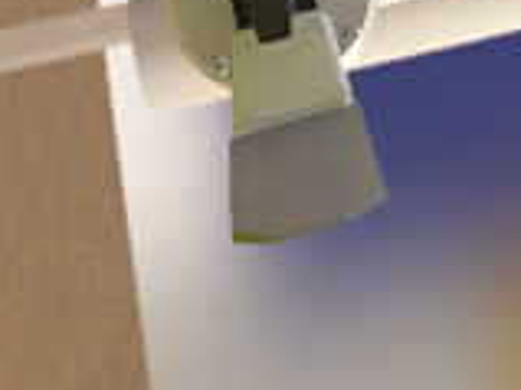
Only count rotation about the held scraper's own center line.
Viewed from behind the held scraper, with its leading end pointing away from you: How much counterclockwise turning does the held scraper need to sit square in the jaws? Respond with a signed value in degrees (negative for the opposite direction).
3
